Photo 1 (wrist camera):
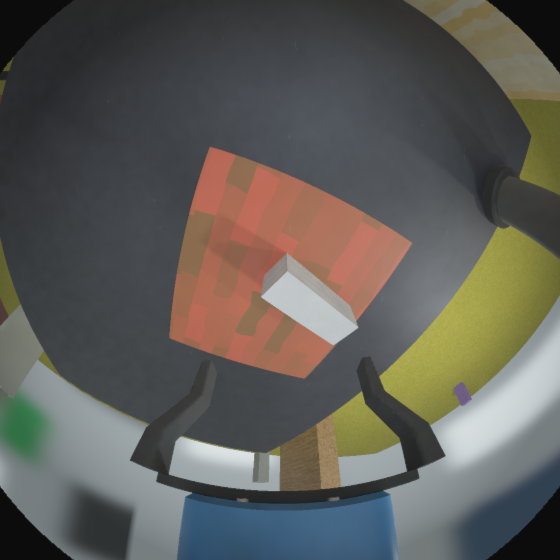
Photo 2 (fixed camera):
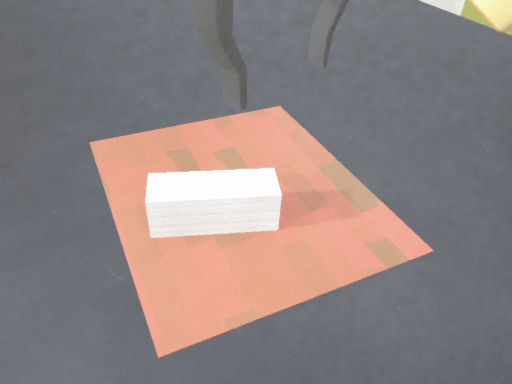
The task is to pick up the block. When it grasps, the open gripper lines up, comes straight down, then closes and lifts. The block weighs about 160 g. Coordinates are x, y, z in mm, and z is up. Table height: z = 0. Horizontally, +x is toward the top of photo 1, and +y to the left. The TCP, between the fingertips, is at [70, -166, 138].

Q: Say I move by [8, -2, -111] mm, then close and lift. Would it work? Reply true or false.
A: false

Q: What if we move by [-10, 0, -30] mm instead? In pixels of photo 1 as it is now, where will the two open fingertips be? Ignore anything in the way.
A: [226, 343] and [346, 340]

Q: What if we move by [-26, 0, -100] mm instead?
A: [241, 303] and [328, 301]
